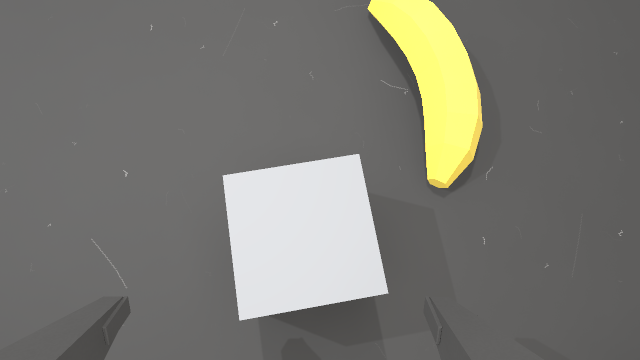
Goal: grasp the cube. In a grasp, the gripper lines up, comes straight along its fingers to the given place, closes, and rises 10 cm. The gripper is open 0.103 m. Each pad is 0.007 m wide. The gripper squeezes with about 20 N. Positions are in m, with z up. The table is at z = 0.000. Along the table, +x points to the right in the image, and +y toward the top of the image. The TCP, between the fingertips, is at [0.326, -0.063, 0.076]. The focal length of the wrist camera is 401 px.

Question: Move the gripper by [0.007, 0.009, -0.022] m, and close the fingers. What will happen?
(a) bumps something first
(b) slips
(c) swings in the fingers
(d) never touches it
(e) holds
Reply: e
